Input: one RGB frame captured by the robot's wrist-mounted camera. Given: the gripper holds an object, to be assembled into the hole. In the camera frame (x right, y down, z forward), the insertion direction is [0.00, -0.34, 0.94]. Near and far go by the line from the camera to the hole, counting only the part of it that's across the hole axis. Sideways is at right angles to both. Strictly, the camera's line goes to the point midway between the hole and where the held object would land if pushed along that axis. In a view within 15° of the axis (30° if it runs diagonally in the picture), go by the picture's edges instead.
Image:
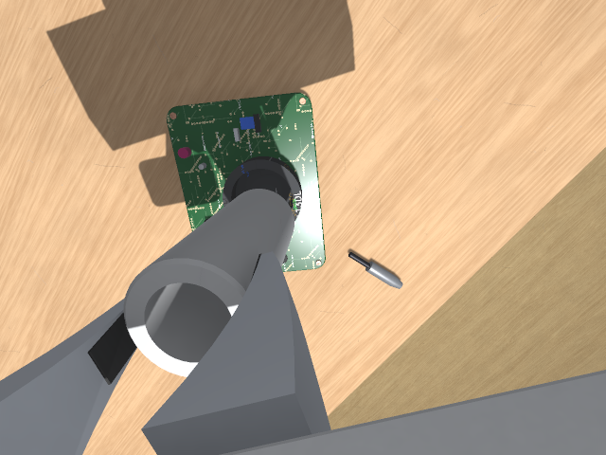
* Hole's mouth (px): (262, 199)
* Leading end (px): (260, 222)
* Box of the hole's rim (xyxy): [231, 168, 293, 228]
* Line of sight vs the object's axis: 20°
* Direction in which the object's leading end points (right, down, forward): [0.08, -0.29, 0.95]
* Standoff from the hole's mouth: 25.1 mm
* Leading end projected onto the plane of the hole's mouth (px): (265, 209)
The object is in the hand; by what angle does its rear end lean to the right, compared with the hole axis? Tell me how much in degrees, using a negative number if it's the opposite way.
-5
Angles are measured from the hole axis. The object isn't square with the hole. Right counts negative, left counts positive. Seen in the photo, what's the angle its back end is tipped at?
5°
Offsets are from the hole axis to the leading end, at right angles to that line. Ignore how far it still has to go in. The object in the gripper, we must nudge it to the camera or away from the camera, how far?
To the camera, 5.2 mm.
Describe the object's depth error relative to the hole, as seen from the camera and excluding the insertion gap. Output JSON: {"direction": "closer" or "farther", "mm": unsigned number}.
{"direction": "farther", "mm": 5.2}
